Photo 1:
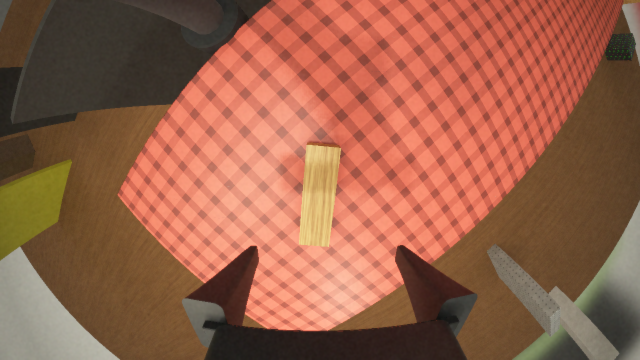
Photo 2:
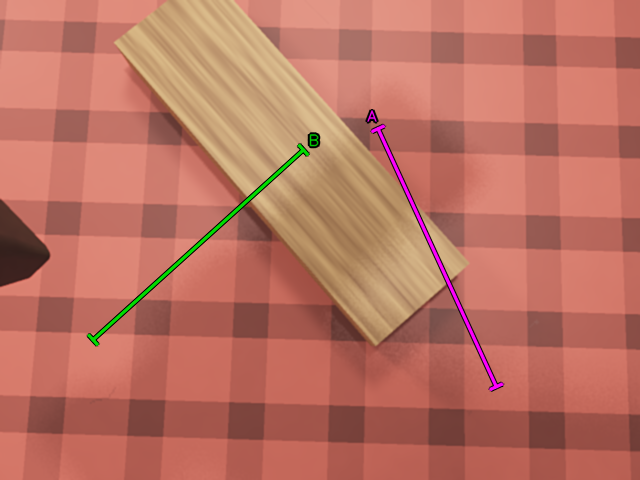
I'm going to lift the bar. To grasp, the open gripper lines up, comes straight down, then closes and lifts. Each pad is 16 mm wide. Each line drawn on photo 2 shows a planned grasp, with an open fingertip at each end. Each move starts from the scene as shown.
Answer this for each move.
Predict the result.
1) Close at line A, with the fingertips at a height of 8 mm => A finger catches its edge, and pushes it aside.
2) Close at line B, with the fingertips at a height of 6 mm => A finger hits the bar on the way in.
